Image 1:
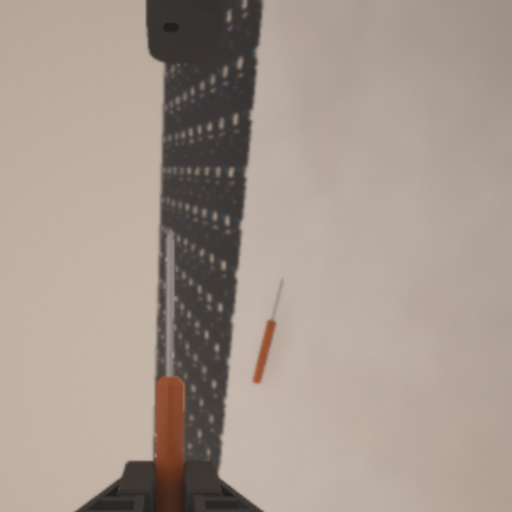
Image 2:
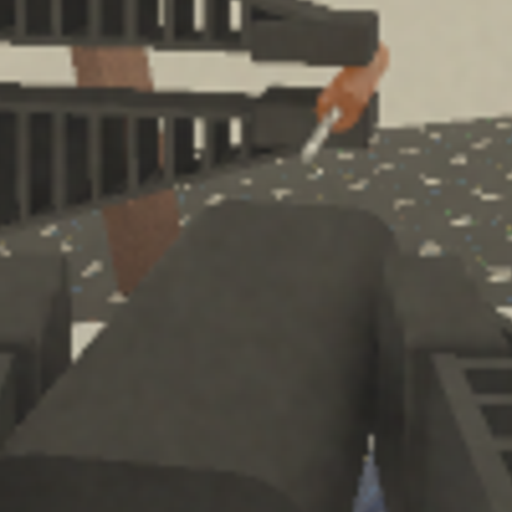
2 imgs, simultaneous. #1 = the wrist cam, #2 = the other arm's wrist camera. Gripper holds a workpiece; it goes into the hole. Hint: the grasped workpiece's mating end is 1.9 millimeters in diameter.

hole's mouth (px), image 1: (171, 27)
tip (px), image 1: (170, 227)
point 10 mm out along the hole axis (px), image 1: (171, 74)
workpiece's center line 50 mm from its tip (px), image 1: (169, 430)
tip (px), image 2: (304, 159)
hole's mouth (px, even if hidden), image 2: (251, 250)
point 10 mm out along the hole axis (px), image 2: (267, 226)
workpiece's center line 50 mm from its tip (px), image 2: (346, 96)
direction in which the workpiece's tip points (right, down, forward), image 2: [-0.18, 0.15, -0.97]
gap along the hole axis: 45 mm
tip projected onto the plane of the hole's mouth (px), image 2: (244, 250)
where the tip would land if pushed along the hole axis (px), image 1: (171, 25)
